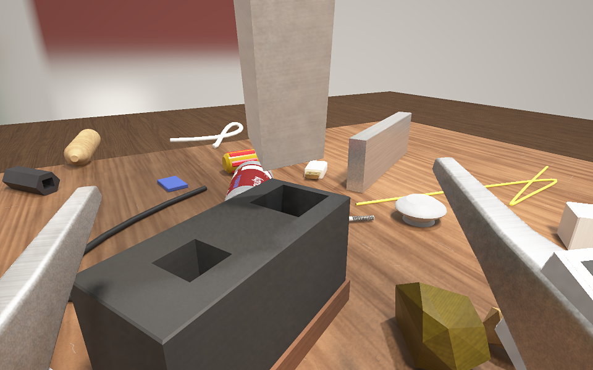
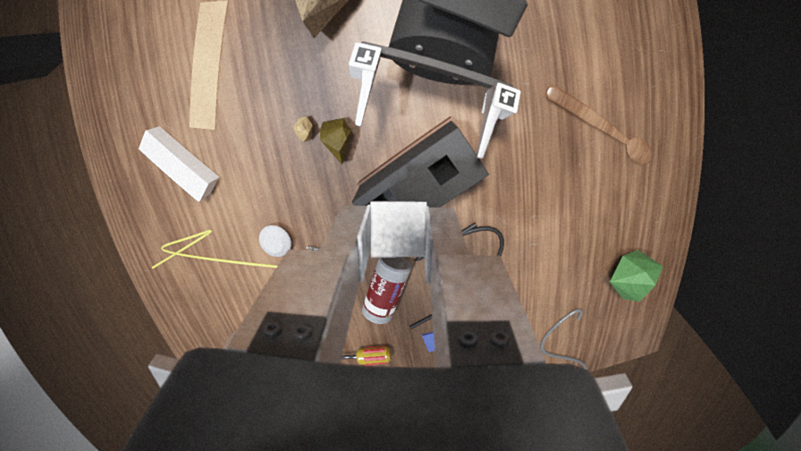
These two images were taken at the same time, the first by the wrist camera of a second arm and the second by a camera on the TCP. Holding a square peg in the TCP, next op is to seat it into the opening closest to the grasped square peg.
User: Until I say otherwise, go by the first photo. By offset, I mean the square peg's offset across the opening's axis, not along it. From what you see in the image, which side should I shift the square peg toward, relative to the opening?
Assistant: The right
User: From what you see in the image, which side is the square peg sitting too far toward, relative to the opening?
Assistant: The left
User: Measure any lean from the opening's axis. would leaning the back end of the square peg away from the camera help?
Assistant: yes
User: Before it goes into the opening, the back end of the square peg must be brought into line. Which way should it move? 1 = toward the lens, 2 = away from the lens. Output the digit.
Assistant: 2
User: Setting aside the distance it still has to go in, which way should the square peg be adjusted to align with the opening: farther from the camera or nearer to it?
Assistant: Farther
